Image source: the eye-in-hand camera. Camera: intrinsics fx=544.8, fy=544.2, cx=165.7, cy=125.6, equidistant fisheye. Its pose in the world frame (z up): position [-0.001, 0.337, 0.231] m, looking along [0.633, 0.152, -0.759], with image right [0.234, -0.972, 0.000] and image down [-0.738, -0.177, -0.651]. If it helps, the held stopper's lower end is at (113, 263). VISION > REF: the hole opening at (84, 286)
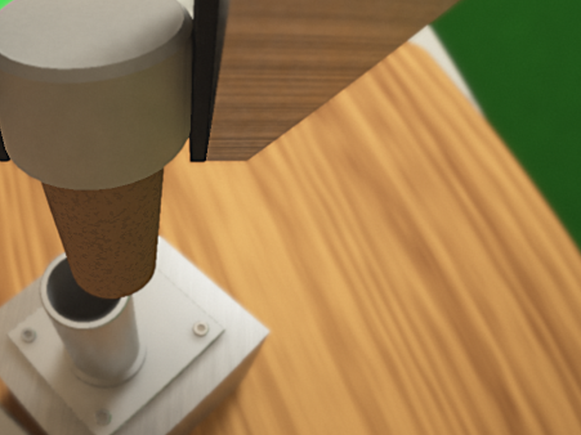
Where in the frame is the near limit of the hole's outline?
(93, 321)
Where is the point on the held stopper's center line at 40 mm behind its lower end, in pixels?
(89, 54)
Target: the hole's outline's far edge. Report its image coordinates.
(76, 253)
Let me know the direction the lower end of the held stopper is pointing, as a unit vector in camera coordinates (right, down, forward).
[0.01, 0.78, 0.62]
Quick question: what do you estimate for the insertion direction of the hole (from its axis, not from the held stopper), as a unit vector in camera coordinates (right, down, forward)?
[0.00, 0.65, 0.76]
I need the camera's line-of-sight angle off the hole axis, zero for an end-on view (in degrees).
25 deg
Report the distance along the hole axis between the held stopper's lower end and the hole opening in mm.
32.7 mm
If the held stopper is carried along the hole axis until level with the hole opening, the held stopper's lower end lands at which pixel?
(126, 328)
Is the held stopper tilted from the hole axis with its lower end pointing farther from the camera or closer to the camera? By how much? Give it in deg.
closer, 11 deg
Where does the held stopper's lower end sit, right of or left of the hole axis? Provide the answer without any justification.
right
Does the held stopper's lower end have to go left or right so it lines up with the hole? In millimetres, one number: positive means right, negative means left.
-6.6
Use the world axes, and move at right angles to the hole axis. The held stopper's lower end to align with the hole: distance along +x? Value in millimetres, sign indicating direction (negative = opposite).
7.4
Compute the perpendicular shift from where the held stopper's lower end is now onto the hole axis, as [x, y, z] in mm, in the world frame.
[7.4, 12.0, 0.0]
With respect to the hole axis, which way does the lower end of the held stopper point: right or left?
left
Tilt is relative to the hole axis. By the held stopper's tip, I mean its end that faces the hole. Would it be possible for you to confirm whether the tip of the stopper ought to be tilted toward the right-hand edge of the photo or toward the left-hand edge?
It ought to be tilted toward the right-hand edge.
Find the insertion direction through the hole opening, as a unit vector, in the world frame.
[0.00, 0.00, -1.00]
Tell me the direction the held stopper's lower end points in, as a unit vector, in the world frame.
[-0.18, -0.05, -0.98]
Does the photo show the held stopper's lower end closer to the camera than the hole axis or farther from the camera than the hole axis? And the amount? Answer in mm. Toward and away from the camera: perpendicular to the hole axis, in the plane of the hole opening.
closer, 12.4 mm
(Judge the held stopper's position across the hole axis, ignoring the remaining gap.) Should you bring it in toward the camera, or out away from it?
Out away from it
